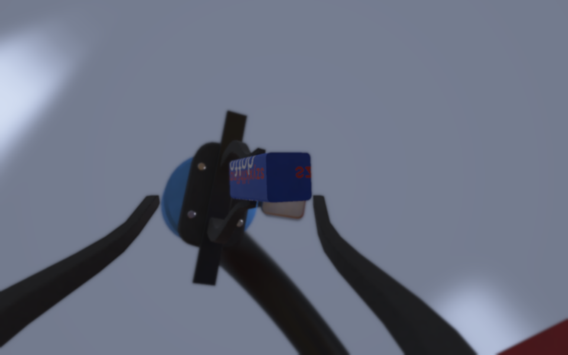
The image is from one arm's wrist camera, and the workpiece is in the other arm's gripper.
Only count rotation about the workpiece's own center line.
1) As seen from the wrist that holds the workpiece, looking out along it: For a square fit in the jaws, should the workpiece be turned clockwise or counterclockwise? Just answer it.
Counterclockwise
